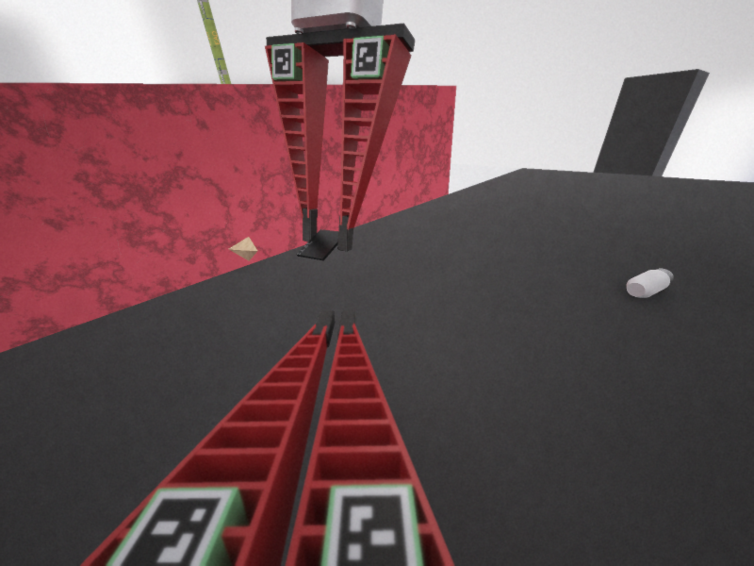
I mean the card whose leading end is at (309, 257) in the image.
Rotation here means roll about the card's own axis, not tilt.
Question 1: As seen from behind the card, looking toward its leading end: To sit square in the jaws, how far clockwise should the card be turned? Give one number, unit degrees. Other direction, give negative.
-7

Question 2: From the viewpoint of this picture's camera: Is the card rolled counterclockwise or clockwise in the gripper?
counterclockwise
